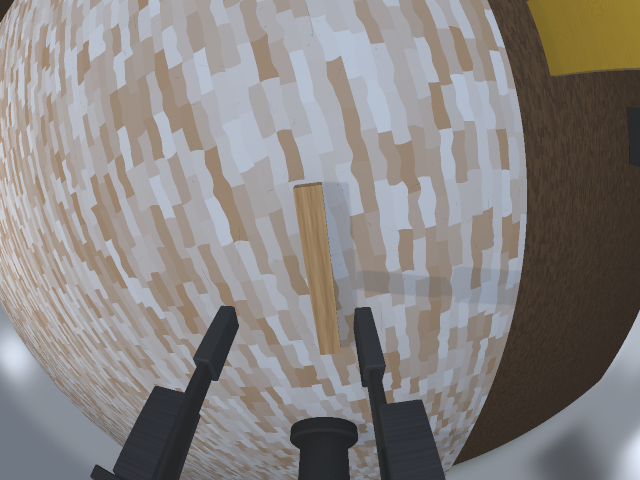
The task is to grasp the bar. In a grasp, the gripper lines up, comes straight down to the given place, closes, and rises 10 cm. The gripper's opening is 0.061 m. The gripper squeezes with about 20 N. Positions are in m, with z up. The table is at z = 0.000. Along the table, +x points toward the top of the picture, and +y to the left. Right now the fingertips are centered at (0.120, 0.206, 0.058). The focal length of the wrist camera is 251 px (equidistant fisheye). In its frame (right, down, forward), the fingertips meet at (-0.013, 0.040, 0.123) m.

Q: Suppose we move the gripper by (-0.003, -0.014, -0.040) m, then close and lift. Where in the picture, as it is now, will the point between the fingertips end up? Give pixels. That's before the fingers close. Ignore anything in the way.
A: (321, 284)

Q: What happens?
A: The fingers miss it, and close on air.
